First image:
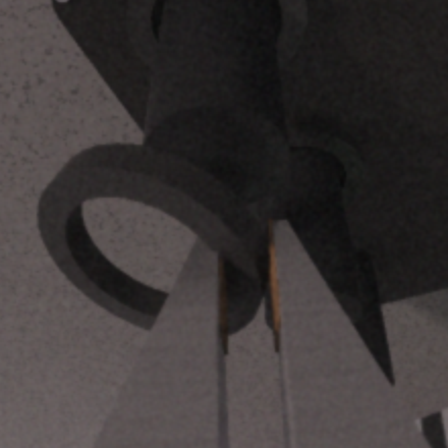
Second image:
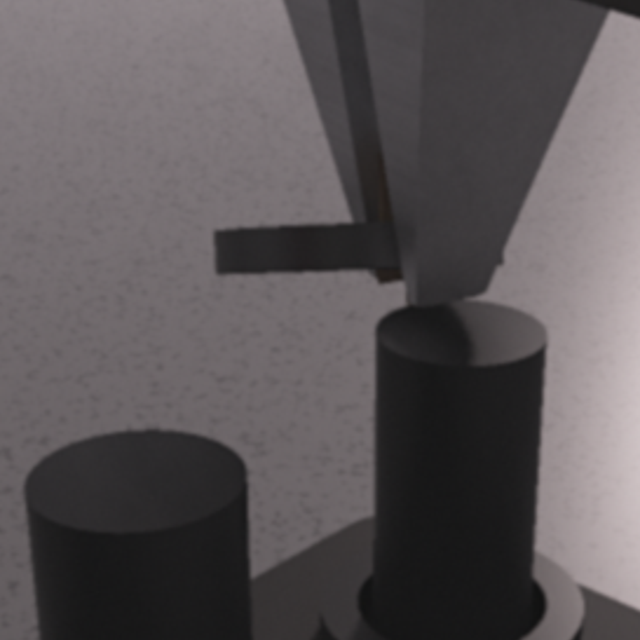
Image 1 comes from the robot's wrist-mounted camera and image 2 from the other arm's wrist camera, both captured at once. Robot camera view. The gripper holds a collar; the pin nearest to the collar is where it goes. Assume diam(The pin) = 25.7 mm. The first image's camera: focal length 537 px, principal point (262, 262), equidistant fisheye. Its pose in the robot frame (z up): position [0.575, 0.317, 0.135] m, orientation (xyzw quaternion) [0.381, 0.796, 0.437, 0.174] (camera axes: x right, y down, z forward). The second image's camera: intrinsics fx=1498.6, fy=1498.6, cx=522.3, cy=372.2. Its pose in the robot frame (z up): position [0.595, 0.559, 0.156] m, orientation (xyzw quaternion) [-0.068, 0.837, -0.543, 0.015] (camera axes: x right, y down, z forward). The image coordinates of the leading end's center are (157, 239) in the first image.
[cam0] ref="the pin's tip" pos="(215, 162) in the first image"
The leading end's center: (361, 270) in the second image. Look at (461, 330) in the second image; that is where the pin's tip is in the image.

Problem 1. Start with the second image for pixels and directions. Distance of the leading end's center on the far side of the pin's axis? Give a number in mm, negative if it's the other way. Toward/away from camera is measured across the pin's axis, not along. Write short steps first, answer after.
The second image: leading end at (361, 270), pin at (461, 330)
The first image: leading end at (157, 239), pin at (215, 162)
Let g be the gap along the axis, d the offset away from the second image's camera, and s the offset to the right in the second image
s ≈ -15.1 mm
In the second image it looks 8.5 mm out along the axis: 0.92 g + 0.39 d + 0.01 s = 8.5
In the first image it looks -10.5 mm across the axis (right is positive): -0.9 d + 0.43 s = -10.5
Solving: g = 7.5 mm, d = 4.5 mm
Answer: 4.5
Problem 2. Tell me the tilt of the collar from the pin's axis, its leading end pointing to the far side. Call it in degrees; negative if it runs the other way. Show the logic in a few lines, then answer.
If it were straight, the collar would be seen about 70° from end-on
It's seen about 90° from end-on
Its rear end leans 90 - 70 = 20° to the far side, so its leading end points to the near side
Answer: -20
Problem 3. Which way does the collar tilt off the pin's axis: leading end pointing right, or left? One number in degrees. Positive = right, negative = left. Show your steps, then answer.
Leading end at (361, 270)
10 mm back along its center line: (358, 202)
If it were straight, that would be at (361, 206)
The difference has a component of 3.9 px left
At about 6.84 px/mm, that's 3.9 / 6.84 = 0.6 mm
Its rear end leans asin(0.6 / 10) = 3° that way, so its leading end points right
Answer: 3
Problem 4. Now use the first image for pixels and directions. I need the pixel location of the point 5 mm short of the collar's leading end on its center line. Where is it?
(145, 259)
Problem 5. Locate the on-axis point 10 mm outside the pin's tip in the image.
(215, 207)
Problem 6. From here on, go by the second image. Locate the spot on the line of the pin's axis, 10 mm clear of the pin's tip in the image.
(463, 267)
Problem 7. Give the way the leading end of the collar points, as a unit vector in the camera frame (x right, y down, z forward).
[0.03, 1.00, 0.07]
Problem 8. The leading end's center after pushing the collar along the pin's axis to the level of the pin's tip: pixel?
(361, 317)
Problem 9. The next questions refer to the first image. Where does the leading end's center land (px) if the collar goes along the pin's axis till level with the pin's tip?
(159, 207)
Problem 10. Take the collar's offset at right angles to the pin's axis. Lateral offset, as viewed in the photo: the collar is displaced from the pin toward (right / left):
Left
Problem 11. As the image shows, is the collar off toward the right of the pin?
No
